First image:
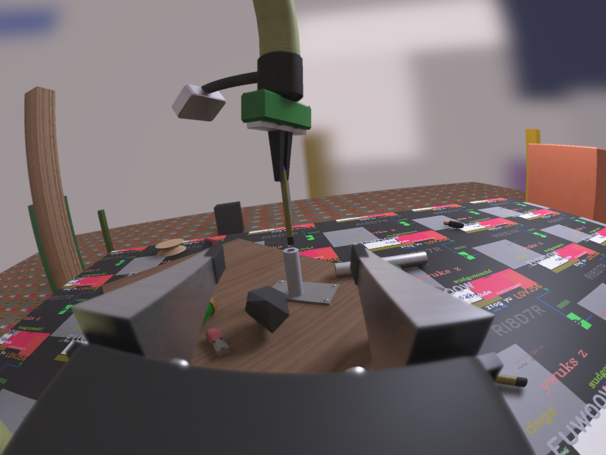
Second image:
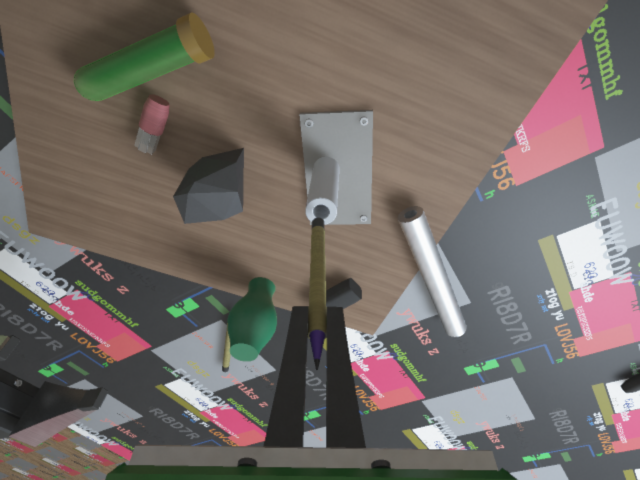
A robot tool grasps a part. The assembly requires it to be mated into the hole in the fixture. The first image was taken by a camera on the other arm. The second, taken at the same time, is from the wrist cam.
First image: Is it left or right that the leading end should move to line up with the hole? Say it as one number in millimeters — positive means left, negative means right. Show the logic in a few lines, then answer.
Leading end at (291, 244), hole at (290, 250)
Gap along the axis ≈ 6.7 mm
Pushed straight in, it lands at (291, 250)
Its miss has a component of 1.3 px right
Scale that way ≈ 0.9 px/mm
Offset = 1.3 / 0.9 = 1.4 mm
Answer: +1.4
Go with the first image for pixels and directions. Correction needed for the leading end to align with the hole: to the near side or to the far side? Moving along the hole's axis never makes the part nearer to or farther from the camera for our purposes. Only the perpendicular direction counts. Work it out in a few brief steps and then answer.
The first image: leading end at (291, 244), hole at (290, 250)
The second image: leading end at (318, 222), hole at (321, 211)
Let g be the gap along the axis, d the offset away from the first image's camera, and s the offset to the right in the first image
s ≈ 1.5 mm
In the first image it looks 5.6 mm out along the axis: 0.94 g + 0.33 d = 5.6
In the second image it looks -0.9 mm across the axis (right is positive): 0.81 d + 0.58 s = -0.9
Solving: g = 6.7 mm, d = -2.2 mm
Answer: Far side
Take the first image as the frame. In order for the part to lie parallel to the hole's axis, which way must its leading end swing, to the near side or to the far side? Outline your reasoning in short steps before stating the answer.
If it were straight, the part would be seen about 72° from end-on
It's seen about 76° from end-on
Its back end leans 76 - 72 = 4° to the far side, so its leading end points to the near side
Answer: Far side
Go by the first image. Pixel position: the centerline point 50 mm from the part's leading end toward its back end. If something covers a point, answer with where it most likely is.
(285, 199)
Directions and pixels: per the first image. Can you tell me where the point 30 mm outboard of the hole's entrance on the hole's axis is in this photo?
(287, 224)
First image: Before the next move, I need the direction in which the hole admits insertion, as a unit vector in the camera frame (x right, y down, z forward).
[0.11, 0.96, 0.26]
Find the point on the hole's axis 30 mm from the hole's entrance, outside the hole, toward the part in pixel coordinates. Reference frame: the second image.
(317, 243)
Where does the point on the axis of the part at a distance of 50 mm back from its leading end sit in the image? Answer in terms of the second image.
(317, 281)
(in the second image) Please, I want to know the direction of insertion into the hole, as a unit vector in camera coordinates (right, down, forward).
[0.06, -0.59, 0.80]
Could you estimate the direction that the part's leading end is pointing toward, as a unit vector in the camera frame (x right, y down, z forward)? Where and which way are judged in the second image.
[-0.01, -0.56, 0.83]
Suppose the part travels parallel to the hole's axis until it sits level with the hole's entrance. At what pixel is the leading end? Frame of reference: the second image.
(319, 215)
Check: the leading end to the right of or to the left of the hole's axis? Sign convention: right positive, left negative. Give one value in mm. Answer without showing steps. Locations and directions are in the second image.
-0.9
